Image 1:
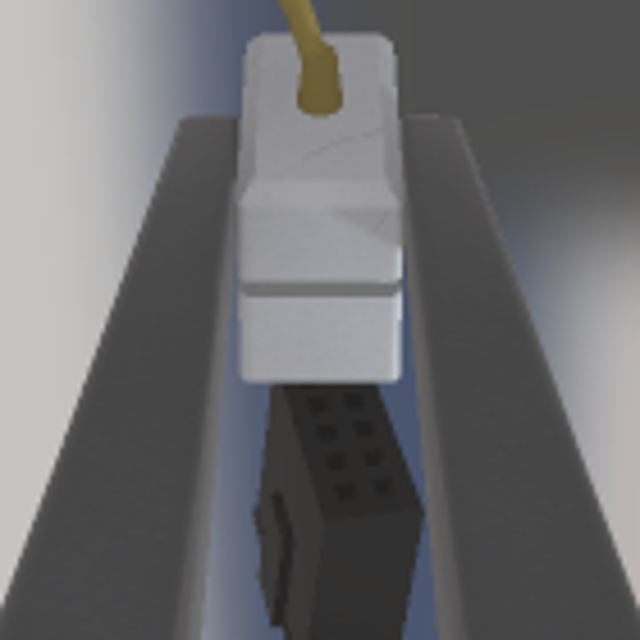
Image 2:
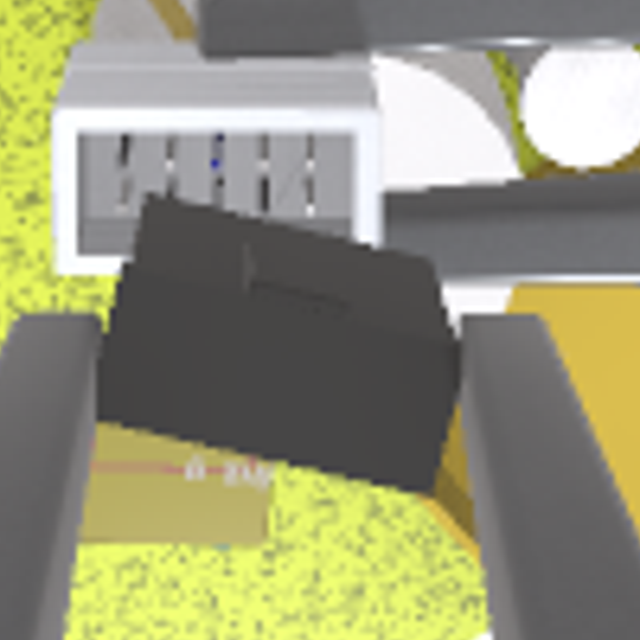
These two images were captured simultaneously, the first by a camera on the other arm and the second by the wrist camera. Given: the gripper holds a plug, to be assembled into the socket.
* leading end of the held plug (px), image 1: (346, 430)
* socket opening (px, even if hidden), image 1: (319, 287)
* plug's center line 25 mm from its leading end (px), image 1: (323, 589)
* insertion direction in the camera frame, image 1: [0.00, -0.88, -0.47]
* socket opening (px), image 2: (216, 192)
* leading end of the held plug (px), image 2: (273, 287)
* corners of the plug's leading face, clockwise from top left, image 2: (146, 190), (430, 258), (398, 383), (115, 316)
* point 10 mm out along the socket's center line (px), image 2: (213, 230)
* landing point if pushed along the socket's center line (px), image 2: (272, 223)
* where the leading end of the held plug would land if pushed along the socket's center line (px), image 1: (347, 319)
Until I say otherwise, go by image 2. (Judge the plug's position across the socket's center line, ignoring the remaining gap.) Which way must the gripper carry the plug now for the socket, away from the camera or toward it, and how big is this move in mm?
Toward the camera, 2.7 mm.
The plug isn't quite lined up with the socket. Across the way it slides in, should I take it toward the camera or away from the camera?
toward
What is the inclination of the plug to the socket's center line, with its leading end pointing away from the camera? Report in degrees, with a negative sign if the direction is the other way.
+6
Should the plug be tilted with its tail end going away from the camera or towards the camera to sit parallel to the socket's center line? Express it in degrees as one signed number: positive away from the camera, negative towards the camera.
+6
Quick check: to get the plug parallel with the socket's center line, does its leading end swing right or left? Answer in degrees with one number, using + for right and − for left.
0
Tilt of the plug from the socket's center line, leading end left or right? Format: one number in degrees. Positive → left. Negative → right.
0
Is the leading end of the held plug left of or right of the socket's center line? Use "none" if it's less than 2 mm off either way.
right
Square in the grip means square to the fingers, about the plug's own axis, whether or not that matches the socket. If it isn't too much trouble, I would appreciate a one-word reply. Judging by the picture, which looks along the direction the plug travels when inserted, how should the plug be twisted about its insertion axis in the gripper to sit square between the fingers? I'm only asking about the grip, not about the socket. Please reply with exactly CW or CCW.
CCW
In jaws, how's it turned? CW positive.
+14°
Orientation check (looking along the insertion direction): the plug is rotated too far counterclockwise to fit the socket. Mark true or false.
False
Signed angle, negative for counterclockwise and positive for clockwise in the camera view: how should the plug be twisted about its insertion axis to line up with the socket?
-14°
